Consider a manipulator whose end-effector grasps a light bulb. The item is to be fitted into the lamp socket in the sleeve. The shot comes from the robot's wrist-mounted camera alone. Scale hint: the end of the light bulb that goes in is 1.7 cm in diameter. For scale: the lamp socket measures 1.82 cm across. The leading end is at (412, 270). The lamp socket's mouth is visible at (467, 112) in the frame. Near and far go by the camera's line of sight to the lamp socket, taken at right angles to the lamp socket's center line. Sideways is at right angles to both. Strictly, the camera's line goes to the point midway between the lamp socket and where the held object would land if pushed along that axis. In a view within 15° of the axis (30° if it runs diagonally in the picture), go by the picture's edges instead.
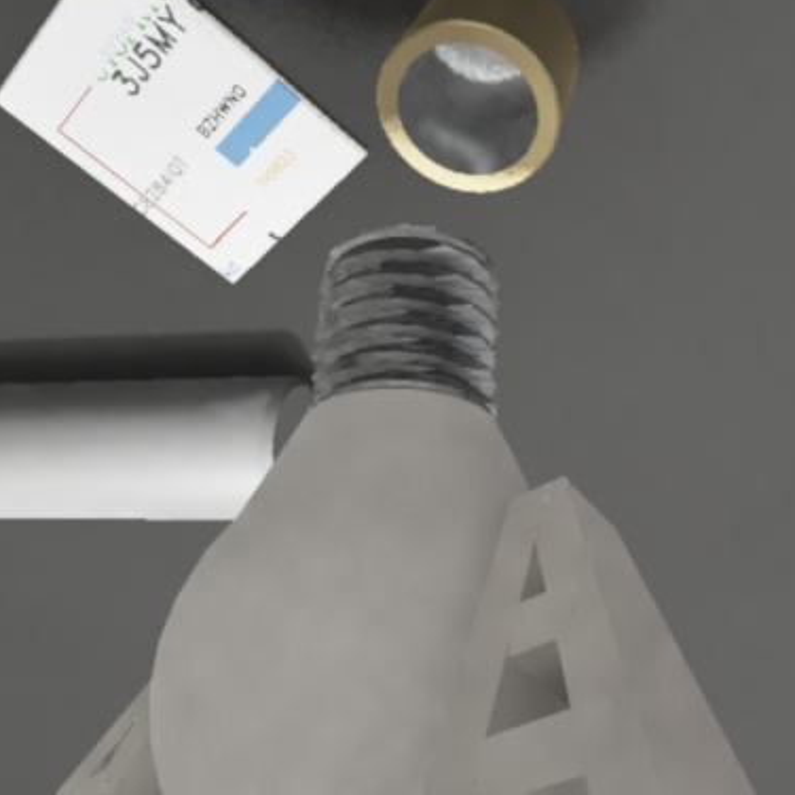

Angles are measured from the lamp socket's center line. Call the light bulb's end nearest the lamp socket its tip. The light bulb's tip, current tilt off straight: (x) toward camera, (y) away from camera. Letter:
x

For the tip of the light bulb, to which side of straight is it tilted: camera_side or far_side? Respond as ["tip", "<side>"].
["tip", "camera_side"]

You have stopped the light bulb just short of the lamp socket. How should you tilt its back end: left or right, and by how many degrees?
Left, 18°

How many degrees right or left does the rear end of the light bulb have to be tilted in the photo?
18° left.

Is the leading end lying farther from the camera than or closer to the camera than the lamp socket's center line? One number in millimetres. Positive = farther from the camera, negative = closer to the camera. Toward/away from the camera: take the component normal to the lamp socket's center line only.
0.5

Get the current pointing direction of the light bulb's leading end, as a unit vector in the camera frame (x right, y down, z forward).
[-0.05, -0.85, 0.53]

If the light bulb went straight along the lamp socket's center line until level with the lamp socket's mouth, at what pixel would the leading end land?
(481, 123)

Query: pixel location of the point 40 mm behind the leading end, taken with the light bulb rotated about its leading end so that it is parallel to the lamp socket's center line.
(245, 627)
